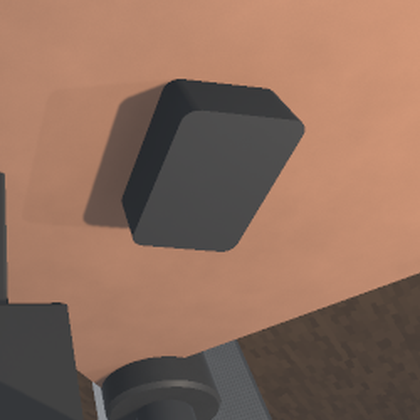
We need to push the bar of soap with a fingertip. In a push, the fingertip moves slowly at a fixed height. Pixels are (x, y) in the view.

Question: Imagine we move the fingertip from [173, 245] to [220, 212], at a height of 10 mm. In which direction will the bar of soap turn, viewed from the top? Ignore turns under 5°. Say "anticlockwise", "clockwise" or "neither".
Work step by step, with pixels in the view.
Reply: In the view, it goes mostly right.
The center of mass is at [201, 170]. Projected to the push's height, it's at [199, 166].
The push's line passes below the center of mass.
Pushing right, below the center of mass, turns it counterclockwise.
Answer: anticlockwise
